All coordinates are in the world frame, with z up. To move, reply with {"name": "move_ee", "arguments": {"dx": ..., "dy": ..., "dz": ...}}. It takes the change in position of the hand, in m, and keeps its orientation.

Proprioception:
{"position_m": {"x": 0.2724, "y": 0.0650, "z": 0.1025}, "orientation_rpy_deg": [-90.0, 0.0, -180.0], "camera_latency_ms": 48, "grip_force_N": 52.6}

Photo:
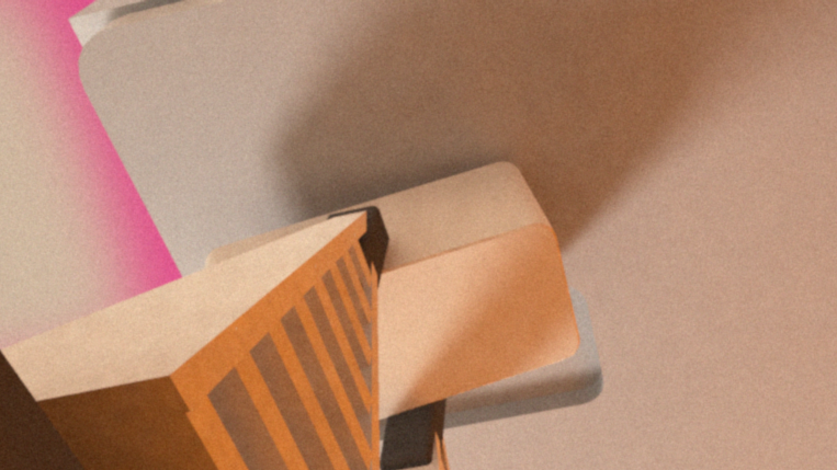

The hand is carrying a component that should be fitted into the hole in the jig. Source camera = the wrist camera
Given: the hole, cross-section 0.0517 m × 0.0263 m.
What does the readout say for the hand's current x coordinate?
0.2724 m
